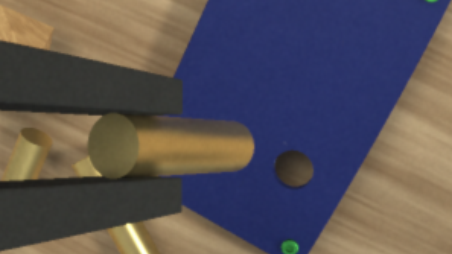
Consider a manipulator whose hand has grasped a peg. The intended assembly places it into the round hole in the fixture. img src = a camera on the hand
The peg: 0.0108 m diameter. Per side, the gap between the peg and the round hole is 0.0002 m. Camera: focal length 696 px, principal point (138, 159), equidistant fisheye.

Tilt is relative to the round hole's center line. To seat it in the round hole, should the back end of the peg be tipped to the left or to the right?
right
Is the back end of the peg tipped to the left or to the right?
left
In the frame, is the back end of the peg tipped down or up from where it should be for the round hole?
up
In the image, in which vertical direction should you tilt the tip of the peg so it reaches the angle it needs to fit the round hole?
Up
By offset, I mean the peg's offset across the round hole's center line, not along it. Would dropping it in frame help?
Yes
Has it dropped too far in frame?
No
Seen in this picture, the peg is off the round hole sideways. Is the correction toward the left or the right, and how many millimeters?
Toward the right, 8.4 mm
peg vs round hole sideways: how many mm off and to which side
8.4 mm, left
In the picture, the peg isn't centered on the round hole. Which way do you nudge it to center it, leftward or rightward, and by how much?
Rightward, 8.4 mm
